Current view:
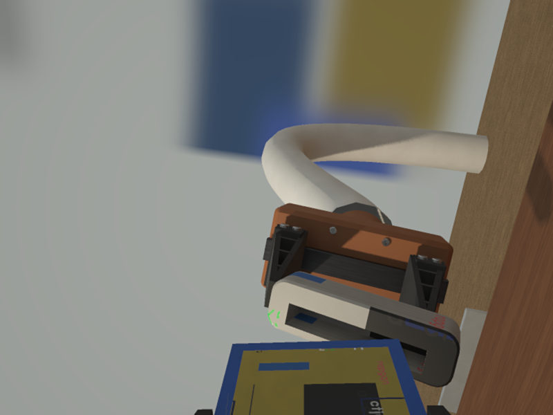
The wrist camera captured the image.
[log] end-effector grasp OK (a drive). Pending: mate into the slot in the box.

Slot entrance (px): (351, 336)
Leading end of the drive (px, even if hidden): (314, 351)
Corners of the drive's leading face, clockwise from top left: (234, 344), (396, 339), (396, 358), (236, 362)
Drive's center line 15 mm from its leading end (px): (316, 379)
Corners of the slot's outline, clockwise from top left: (289, 303), (427, 350), (421, 374), (284, 324)
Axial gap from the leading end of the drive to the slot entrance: 30.0 mm
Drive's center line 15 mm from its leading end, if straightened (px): (299, 367)
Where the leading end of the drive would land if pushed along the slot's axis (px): (338, 325)
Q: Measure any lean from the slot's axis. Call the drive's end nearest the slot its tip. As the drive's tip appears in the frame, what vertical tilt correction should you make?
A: Tip tilted down
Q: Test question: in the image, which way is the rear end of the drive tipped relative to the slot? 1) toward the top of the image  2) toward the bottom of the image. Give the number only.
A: 2
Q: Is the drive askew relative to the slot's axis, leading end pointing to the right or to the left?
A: Left
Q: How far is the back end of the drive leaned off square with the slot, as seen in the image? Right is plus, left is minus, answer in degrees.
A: 20°
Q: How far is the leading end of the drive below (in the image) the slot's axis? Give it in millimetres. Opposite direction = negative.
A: -3.7
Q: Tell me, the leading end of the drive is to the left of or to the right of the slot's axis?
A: Left
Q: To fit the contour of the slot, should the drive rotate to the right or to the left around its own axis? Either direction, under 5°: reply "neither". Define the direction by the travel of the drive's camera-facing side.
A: Right
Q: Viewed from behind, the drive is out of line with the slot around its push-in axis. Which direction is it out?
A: Counterclockwise
